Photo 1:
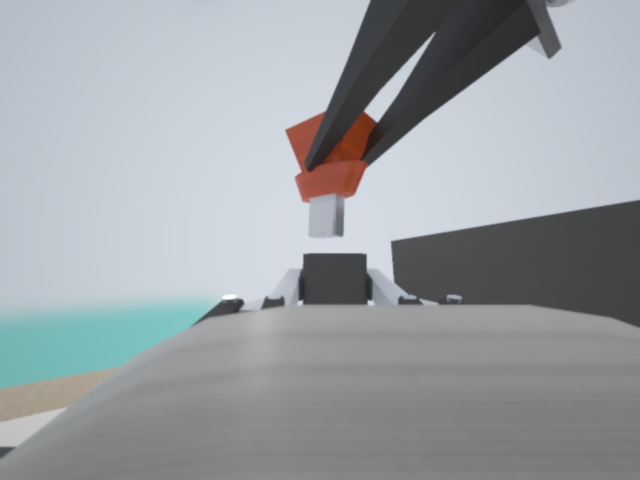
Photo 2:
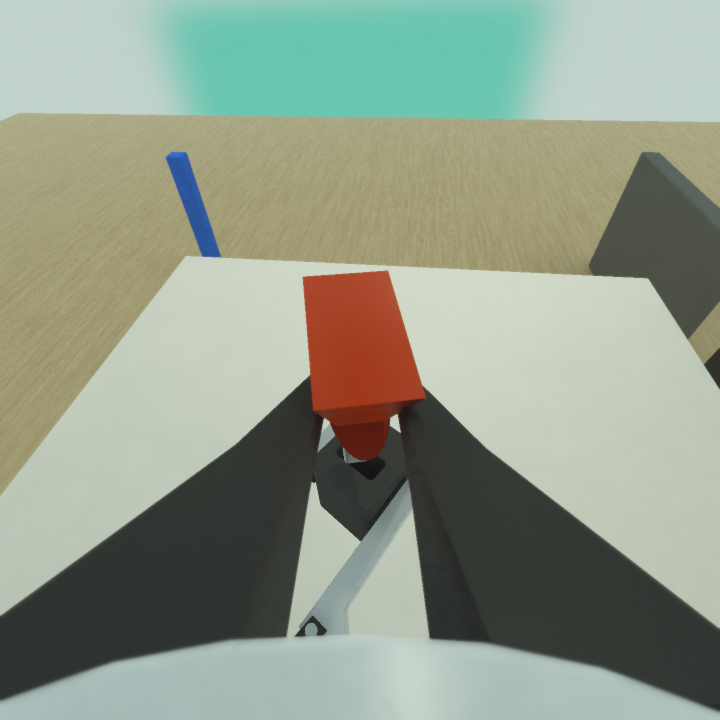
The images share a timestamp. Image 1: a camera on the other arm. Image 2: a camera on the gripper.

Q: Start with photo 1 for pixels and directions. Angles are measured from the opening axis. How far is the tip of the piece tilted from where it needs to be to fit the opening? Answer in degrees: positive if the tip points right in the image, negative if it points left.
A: -2°
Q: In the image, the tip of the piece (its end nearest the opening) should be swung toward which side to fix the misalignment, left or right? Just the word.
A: right
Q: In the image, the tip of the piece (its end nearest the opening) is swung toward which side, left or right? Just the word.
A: left
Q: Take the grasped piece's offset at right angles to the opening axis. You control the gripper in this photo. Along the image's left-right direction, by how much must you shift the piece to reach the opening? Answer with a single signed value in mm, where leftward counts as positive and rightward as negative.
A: -3.5 mm
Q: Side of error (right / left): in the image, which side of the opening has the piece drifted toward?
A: Left
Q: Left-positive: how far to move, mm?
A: -3.5 mm
